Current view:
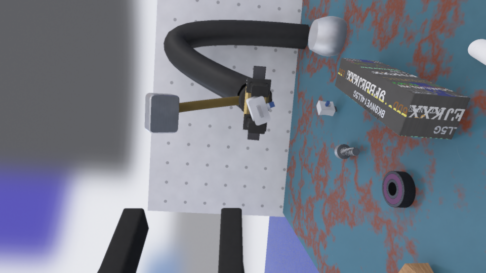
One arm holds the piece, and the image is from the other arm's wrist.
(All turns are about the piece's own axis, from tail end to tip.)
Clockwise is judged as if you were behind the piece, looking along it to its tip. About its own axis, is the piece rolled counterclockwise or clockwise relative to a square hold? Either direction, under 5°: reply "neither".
clockwise
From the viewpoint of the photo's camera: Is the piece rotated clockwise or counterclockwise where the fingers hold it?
counterclockwise
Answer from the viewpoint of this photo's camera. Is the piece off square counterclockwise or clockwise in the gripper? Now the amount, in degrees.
counterclockwise, 24.3°
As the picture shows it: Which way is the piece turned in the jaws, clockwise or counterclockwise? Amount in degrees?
counterclockwise, 24.3°
